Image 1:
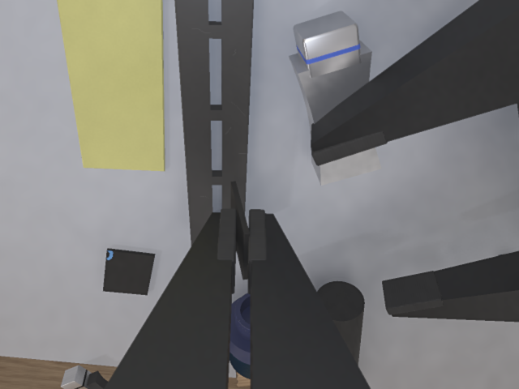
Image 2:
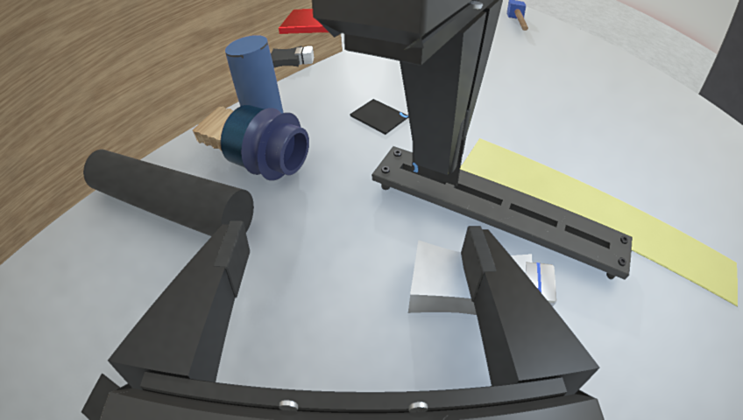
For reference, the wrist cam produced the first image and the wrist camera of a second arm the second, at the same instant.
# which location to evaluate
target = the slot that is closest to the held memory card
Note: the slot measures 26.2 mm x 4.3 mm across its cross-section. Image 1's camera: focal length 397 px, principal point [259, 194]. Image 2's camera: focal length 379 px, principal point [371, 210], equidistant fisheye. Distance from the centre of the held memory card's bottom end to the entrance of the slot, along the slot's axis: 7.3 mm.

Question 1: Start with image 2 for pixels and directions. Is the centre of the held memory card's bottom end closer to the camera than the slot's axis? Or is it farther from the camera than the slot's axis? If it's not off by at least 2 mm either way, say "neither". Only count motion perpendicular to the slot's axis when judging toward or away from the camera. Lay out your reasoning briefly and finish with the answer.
Image 2: leading end at [434, 177], slot at [423, 173]
Image 1: leading end at [233, 204], slot at [217, 208]
Let g be the gap along the axis, d the offset away from image 2's camera, and s the offset to the right in image 2
s ≈ 5.8 mm
In image 2 it looks -1.1 mm out along the axis: 0.7 g + 0.71 d - 0.01 s = -1.1
In image 1 it looks 6.7 mm across the axis (right is positive): -0.96 d - 0.28 s = 6.7
Solving: g = 7.3 mm, d = -8.7 mm
=> Closer
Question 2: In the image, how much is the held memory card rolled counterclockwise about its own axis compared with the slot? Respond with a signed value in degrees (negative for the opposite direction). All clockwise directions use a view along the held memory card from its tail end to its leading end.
+1
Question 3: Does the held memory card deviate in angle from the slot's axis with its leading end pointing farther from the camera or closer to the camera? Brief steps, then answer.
If it were straight, the held memory card would be seen about 44° from end-on
It's seen about 40° from end-on
Its tail end leans 44 - 40 = 4° closer to the camera, so its leading end points farther from the camera
=> Farther
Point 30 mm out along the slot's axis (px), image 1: [219, 256]
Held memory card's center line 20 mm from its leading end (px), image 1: [240, 235]
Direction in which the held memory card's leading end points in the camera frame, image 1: [-0.20, -0.60, 0.78]
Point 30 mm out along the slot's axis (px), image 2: [427, 129]
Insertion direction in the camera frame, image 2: [0.03, 0.63, 0.78]
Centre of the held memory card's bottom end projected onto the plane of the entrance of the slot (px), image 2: [433, 187]
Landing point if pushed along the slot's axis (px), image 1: [232, 193]
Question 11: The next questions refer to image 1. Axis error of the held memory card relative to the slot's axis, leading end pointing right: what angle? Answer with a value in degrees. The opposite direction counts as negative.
-5
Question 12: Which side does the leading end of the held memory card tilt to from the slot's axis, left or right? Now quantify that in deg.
5 degrees left
